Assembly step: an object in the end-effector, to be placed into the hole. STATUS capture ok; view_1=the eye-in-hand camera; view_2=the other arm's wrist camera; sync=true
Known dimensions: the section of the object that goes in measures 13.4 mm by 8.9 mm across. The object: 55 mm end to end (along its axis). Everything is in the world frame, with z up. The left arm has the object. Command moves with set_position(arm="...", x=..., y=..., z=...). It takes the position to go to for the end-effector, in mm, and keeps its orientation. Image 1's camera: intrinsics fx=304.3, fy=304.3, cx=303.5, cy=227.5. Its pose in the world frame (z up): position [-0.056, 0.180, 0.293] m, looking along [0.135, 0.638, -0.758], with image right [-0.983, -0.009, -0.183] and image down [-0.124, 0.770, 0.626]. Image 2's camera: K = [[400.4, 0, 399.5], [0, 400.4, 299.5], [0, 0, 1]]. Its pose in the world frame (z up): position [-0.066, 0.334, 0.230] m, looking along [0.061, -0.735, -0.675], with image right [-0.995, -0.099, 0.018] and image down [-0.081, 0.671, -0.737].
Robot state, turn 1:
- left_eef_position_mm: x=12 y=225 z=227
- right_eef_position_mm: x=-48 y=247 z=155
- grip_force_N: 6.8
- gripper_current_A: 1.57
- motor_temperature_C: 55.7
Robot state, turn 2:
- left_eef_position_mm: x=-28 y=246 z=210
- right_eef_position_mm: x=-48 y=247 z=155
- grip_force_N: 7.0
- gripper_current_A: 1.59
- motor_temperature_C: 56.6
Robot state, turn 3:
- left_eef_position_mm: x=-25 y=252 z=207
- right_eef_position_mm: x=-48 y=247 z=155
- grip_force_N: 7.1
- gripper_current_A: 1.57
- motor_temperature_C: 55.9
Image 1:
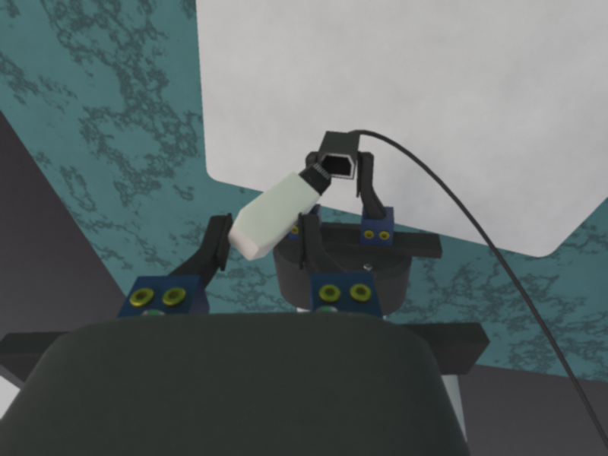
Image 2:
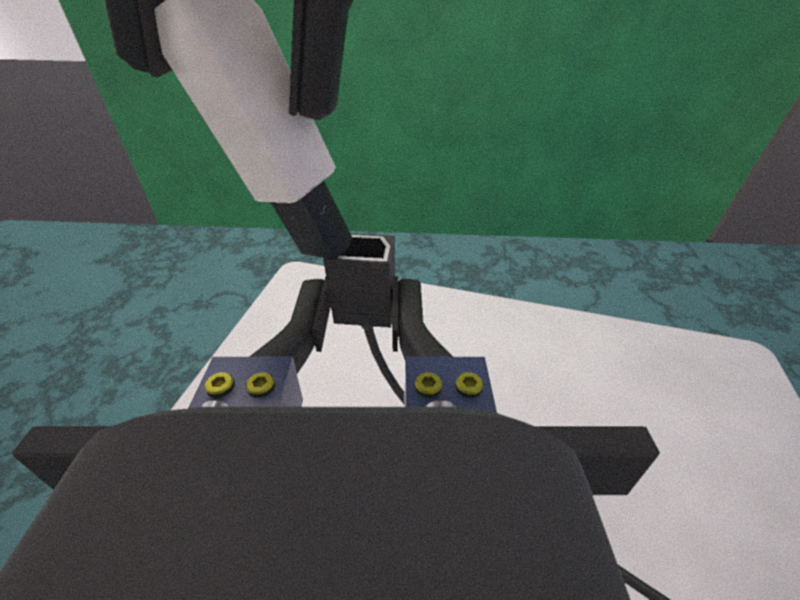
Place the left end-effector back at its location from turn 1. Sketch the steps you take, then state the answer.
Now at x=-25 y=252 z=207
Move by x=37 y=-27 z=20
x: -25 + 37 = 12
y: 252 - 27 = 225
z: 207 + 20 = 227
=> set_position(arm="left", x=12, y=225, z=227)

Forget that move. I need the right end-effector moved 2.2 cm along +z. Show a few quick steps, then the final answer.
Now at x=-48 y=247 z=155
Move by x=0 y=0 z=22
x: -48 + 0 = -48
y: 247 + 0 = 247
z: 155 + 22 = 177
=> set_position(arm="right", x=-48, y=247, z=177)

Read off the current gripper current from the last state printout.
1.57 A
